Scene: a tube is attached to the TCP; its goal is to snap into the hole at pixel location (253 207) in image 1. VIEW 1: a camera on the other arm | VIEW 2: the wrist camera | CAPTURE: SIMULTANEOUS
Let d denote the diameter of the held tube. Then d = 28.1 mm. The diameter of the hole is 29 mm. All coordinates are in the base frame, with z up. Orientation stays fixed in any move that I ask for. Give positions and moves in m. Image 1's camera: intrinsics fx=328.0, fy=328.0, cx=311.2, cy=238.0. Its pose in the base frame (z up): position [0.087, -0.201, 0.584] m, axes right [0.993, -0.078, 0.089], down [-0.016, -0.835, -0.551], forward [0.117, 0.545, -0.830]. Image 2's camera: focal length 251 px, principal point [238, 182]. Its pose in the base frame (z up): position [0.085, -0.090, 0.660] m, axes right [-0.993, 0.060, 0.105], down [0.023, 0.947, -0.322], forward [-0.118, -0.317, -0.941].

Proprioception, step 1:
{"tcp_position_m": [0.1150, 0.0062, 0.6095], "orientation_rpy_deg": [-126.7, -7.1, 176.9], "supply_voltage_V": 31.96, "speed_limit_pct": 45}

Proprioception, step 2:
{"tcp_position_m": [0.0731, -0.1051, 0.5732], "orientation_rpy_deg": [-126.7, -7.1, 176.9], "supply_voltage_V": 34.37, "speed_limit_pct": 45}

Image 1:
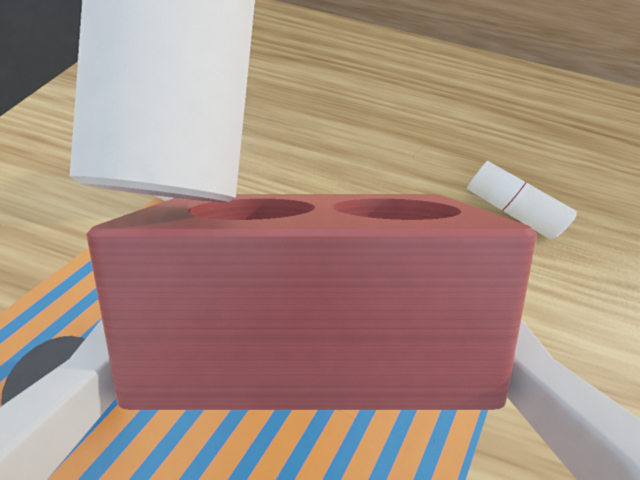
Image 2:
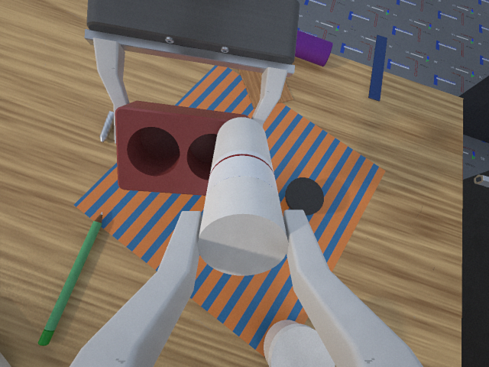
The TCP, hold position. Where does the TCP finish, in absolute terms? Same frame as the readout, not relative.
[0.0731, -0.1051, 0.5732]

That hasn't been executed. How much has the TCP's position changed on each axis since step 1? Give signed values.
[-0.0419, -0.1113, -0.0363]

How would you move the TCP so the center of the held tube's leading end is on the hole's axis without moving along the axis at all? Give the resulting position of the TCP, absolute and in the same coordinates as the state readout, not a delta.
[0.0899, -0.0964, 0.5658]
